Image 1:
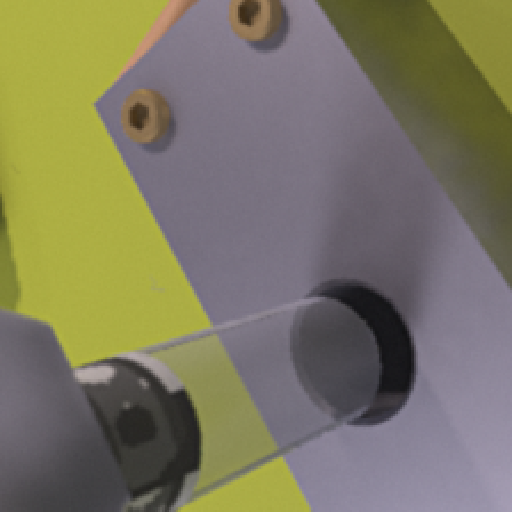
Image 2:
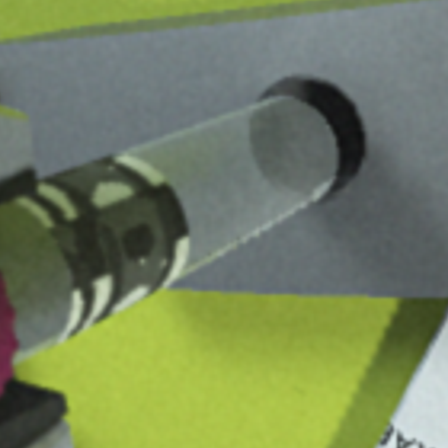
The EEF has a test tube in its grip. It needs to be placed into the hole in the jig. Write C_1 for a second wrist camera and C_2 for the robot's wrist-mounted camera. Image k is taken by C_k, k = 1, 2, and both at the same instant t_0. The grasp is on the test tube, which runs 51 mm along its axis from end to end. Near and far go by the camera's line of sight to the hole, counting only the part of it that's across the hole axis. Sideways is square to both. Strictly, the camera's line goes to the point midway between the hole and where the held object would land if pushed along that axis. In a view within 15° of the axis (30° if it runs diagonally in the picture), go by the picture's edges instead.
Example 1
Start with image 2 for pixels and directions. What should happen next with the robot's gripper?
It's lined up and straight, so guide it straight in.
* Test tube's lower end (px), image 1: (330,357)
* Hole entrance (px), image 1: (351,351)
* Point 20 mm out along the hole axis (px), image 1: (217,406)
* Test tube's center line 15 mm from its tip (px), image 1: (228,398)
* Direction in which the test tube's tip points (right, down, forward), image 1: [0.58, 0.07, 0.81]
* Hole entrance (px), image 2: (307,139)
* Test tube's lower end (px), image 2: (291,149)
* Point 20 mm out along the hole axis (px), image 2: (191,193)
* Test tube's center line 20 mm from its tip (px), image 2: (168,206)
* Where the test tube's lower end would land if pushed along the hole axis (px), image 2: (308,141)
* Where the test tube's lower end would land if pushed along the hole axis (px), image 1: (351,349)
